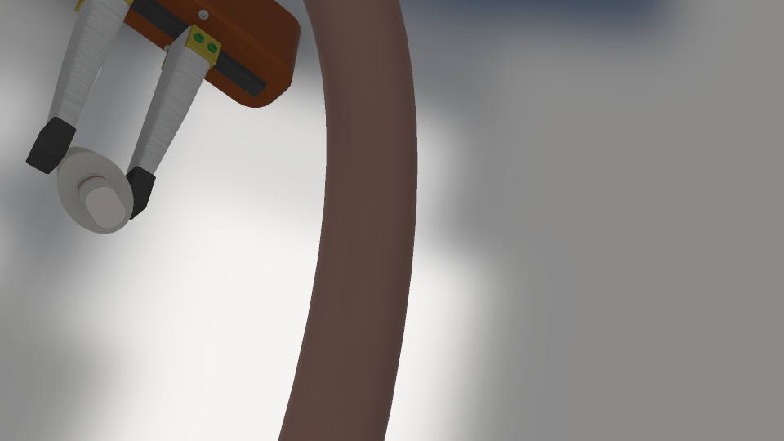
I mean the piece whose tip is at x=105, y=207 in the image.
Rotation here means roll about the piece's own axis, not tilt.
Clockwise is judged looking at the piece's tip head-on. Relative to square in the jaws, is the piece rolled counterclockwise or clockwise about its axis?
clockwise

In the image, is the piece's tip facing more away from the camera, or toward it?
toward

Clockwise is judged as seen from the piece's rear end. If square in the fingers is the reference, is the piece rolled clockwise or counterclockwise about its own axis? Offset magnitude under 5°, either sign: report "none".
counterclockwise
